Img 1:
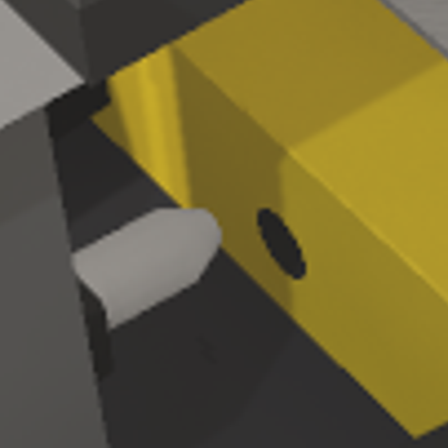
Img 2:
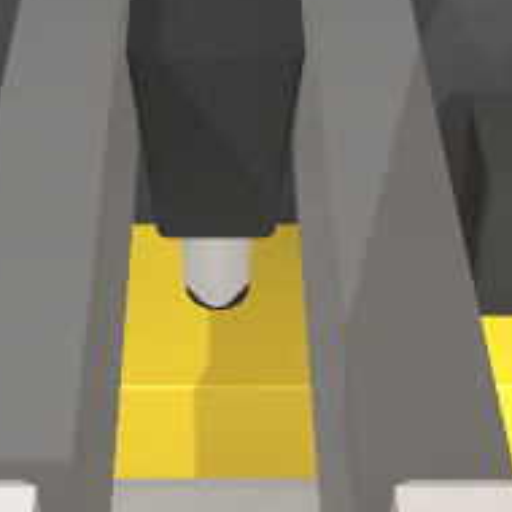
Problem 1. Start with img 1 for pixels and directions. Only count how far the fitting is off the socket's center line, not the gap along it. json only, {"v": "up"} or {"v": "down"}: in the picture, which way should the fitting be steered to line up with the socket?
{"v": "down"}
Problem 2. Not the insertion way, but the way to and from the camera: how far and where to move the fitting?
6.0 mm farther from the camera
